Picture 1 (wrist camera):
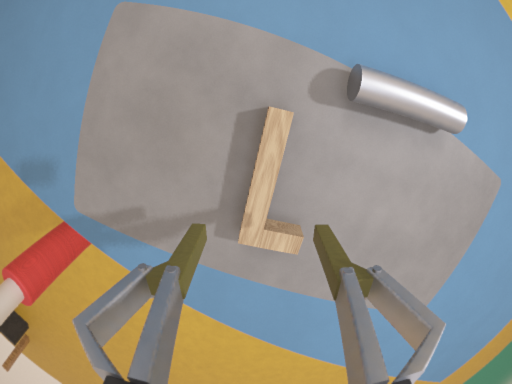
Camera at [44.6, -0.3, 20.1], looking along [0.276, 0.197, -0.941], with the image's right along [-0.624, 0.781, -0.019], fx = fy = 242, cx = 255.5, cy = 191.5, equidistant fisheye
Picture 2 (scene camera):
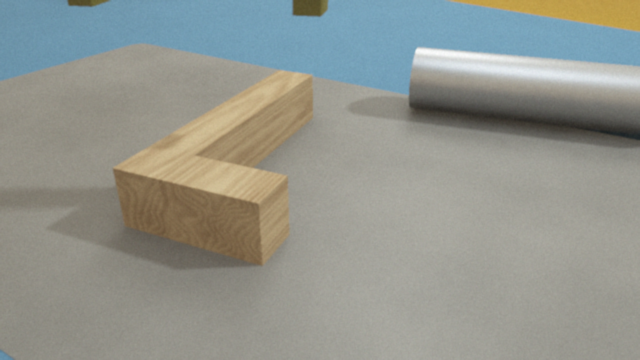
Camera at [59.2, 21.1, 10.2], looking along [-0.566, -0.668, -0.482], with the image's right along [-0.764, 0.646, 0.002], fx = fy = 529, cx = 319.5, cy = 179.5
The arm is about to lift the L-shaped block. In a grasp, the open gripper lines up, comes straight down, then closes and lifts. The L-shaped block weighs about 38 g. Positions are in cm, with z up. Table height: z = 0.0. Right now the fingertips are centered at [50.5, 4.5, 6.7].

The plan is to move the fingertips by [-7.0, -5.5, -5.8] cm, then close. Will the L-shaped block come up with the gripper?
No

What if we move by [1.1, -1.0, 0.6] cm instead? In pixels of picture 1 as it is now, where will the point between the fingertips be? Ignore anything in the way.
[236, 241]

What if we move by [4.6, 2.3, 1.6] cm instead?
[243, 306]

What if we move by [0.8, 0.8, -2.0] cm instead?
[261, 233]

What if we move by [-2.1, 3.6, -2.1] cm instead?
[315, 225]
